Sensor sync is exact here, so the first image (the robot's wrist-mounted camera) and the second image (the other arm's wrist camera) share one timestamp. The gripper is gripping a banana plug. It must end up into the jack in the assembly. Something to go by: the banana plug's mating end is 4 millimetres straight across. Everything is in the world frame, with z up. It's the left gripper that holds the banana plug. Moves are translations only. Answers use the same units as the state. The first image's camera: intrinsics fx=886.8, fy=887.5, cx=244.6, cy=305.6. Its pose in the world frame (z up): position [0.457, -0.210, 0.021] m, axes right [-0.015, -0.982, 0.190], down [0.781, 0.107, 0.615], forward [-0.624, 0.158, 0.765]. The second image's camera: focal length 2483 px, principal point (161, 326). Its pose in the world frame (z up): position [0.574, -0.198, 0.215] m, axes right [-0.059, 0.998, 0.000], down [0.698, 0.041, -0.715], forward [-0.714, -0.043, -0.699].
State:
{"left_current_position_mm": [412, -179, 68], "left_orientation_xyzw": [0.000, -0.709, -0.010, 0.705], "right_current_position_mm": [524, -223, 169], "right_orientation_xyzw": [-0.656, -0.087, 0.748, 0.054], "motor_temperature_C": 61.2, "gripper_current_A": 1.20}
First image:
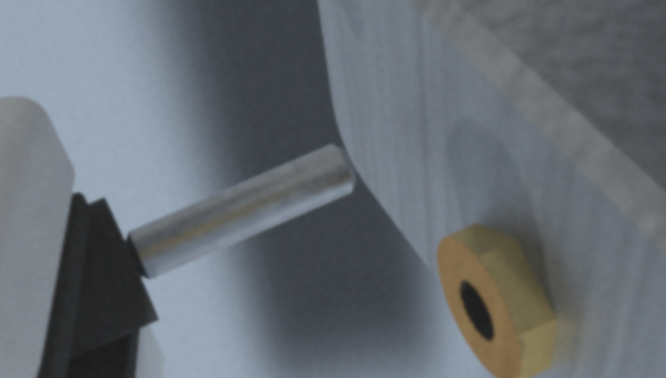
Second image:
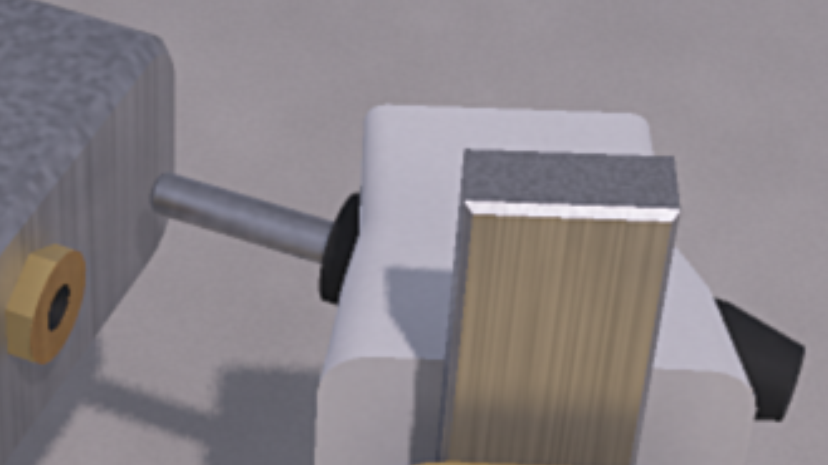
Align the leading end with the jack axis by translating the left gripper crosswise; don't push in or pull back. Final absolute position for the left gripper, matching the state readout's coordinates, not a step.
[428, -185, 68]
